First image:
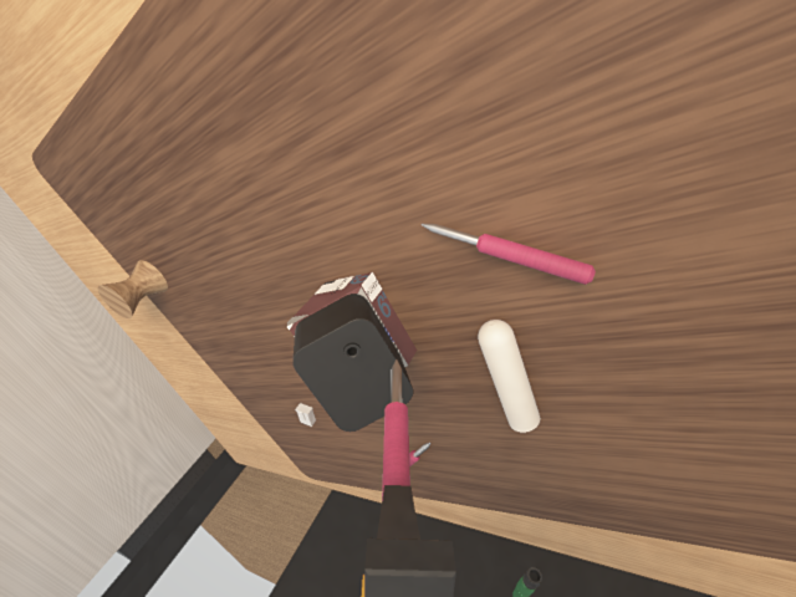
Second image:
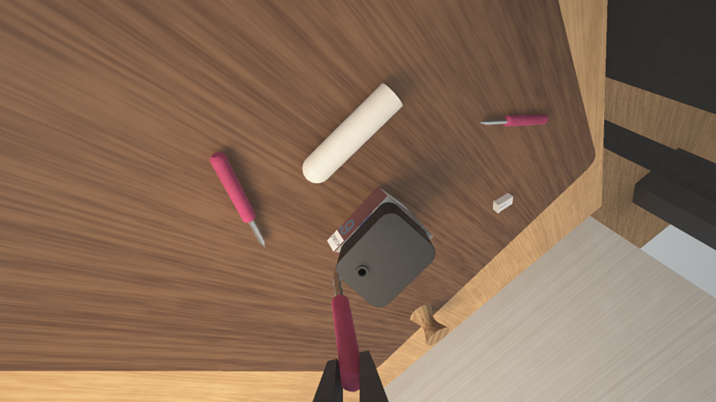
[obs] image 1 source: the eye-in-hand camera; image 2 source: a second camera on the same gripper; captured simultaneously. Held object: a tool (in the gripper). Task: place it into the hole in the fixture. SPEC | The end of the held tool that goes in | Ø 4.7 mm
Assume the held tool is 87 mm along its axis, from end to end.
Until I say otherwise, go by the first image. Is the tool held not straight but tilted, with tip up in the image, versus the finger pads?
yes
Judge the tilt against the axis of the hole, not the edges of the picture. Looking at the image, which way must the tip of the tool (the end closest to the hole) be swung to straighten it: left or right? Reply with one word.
left
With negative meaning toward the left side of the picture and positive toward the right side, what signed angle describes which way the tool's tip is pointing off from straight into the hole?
+11.4°
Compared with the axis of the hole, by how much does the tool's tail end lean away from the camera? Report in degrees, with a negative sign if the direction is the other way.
+5.2
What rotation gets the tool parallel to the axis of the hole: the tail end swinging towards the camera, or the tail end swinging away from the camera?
towards
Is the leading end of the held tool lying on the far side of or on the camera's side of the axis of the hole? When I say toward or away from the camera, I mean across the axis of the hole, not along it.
camera's side
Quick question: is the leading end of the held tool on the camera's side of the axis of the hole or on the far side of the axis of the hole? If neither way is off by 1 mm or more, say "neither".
camera's side
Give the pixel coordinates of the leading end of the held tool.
[396, 360]
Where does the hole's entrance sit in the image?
[352, 352]
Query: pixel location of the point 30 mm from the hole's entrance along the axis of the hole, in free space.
[357, 383]
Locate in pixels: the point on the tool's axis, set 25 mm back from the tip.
[396, 396]
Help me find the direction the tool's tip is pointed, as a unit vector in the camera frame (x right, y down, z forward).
[0.00, -0.49, 0.87]
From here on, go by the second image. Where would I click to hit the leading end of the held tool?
[335, 270]
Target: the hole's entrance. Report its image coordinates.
[362, 272]
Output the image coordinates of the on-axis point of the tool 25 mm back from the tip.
[338, 293]
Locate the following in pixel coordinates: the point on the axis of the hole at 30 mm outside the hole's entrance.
[361, 291]
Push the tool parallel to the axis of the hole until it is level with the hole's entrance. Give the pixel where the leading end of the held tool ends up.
[339, 254]
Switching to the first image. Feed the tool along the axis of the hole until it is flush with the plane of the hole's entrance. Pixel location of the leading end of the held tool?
[386, 332]
